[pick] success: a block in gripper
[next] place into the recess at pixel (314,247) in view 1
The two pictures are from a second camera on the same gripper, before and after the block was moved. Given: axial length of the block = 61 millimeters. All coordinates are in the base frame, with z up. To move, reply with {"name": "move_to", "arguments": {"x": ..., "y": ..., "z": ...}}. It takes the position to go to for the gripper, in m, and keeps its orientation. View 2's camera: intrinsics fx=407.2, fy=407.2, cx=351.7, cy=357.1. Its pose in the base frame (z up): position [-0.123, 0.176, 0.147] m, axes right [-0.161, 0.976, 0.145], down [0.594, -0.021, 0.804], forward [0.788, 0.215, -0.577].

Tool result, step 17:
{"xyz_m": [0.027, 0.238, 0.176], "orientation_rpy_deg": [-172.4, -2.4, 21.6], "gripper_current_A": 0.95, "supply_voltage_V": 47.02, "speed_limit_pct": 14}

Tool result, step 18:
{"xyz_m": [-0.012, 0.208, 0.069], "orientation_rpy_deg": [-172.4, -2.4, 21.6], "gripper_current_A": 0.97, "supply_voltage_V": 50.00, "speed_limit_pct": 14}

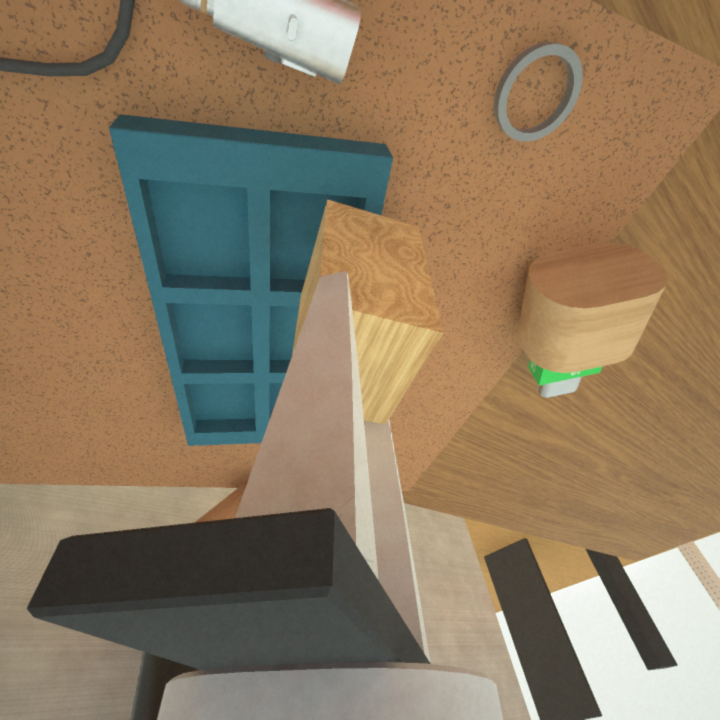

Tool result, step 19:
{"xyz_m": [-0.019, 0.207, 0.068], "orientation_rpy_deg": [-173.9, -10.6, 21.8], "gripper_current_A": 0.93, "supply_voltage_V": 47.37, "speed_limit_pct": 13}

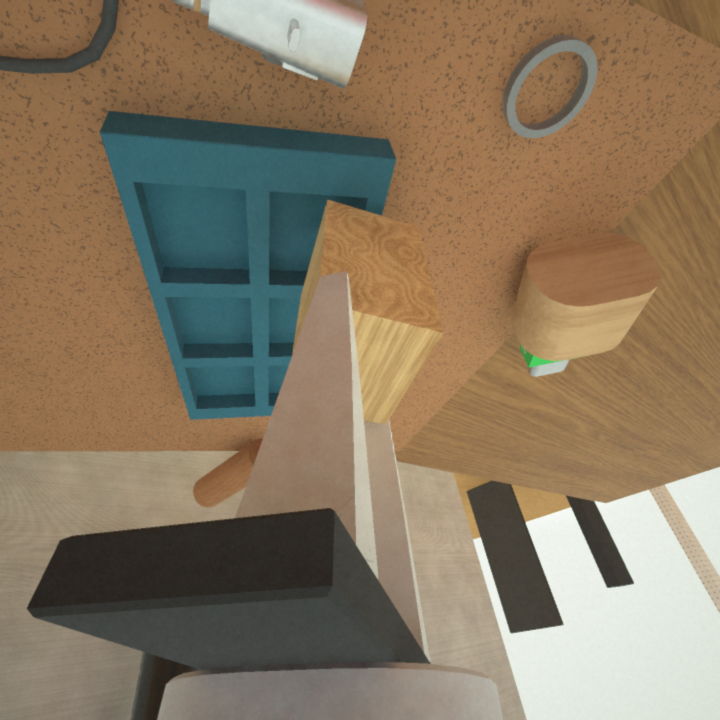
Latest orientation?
[-173.9, -10.6, 21.8]

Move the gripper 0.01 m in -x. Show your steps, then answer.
Now at [-0.019, 0.207, 0.068]
Move by [-0.010, 0.000, 0.000]
x: -0.019 - 0.010 = -0.029
y: 0.207 + 0.000 = 0.207
z: 0.068 + 0.000 = 0.068
Answer: {"name": "move_to", "arguments": {"x": -0.029, "y": 0.207, "z": 0.068}}
